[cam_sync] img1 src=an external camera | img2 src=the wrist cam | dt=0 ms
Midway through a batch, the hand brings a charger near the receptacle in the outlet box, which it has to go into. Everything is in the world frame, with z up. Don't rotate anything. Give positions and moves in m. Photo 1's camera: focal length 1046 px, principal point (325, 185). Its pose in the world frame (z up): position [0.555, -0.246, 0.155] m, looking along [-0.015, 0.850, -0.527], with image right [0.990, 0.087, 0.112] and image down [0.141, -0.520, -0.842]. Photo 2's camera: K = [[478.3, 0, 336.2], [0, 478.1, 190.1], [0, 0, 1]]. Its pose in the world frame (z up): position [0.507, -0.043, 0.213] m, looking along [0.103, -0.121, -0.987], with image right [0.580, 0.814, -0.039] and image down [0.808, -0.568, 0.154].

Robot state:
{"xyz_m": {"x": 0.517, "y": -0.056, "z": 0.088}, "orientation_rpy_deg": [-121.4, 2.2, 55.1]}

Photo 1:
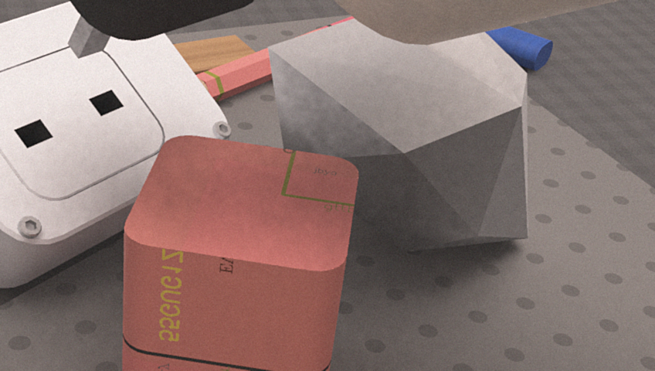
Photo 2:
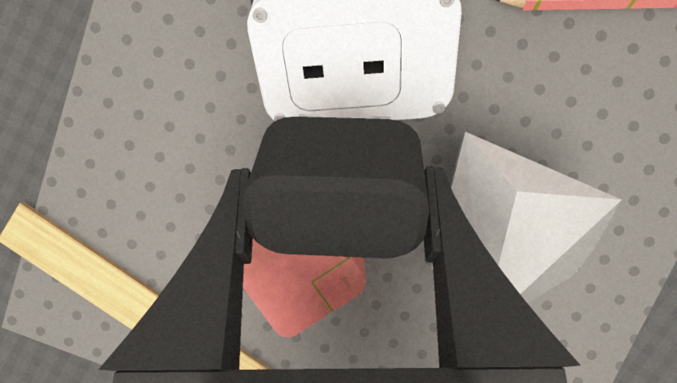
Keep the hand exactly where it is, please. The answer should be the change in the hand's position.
{"x": 0.000, "y": 0.000, "z": 0.000}

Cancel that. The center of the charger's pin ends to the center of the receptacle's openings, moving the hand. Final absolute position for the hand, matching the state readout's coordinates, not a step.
{"x": 0.502, "y": -0.047, "z": 0.061}
